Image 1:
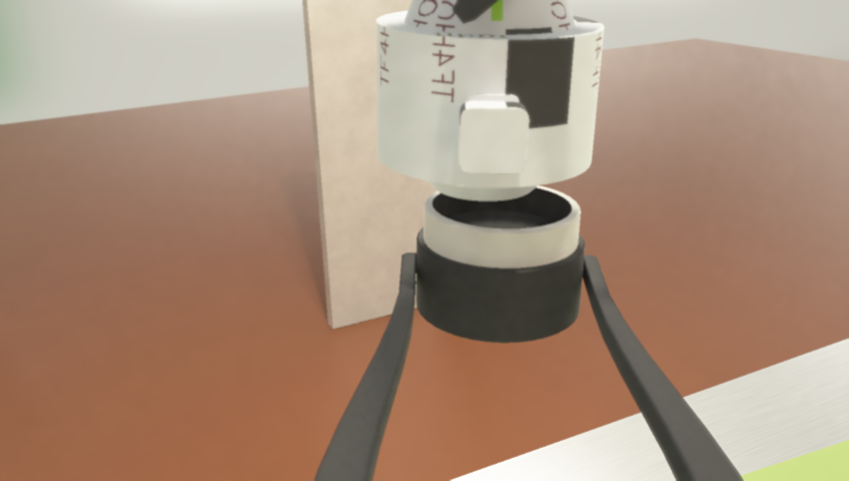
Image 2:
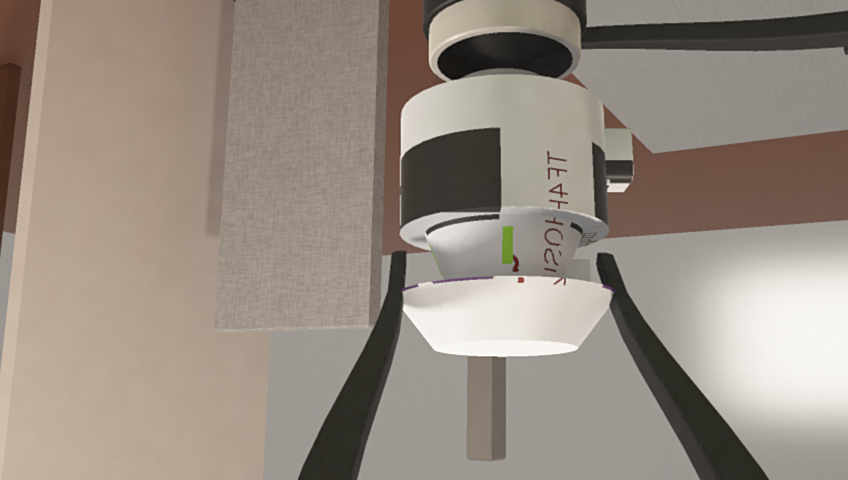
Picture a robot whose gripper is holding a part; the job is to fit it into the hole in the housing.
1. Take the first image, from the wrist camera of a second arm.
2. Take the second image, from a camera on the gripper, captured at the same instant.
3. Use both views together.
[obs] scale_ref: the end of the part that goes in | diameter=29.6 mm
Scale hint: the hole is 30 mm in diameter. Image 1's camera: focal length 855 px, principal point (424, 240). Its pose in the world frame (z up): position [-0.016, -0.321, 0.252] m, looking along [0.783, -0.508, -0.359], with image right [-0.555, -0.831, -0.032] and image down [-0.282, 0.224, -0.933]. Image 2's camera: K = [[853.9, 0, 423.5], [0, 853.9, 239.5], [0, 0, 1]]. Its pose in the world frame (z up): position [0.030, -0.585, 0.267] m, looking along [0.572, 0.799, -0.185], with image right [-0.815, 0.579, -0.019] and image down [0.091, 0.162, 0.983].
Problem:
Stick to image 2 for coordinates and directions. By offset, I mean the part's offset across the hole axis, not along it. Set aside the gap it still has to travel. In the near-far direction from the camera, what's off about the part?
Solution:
It's too far from the camera.
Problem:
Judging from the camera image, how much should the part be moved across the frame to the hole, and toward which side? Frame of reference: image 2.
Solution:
0.8 mm toward the right
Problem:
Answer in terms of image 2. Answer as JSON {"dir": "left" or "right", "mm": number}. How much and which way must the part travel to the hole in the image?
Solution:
{"dir": "right", "mm": 0.8}
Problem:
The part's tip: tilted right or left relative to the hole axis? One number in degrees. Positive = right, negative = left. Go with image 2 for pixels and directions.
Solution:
0
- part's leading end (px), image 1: (481, 184)
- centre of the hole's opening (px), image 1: (501, 204)
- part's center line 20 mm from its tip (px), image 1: (486, 91)
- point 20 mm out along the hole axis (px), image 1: (505, 112)
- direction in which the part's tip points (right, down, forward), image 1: [-0.02, 0.93, 0.37]
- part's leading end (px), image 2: (500, 88)
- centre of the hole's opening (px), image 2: (504, 63)
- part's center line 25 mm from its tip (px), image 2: (502, 195)
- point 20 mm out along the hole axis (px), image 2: (505, 148)
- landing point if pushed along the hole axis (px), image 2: (500, 71)
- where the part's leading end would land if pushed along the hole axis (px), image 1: (481, 203)
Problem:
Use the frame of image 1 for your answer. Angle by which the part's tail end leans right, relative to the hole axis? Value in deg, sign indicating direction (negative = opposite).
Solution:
1
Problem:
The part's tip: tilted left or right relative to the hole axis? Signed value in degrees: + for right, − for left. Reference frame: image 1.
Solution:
-1
